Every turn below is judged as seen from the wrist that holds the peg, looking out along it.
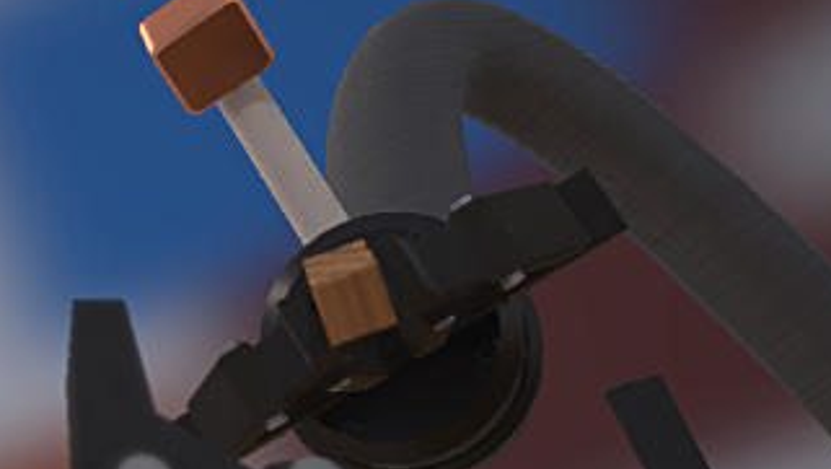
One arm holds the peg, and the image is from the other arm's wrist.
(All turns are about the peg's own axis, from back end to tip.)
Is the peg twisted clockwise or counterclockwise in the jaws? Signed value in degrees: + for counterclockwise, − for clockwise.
13
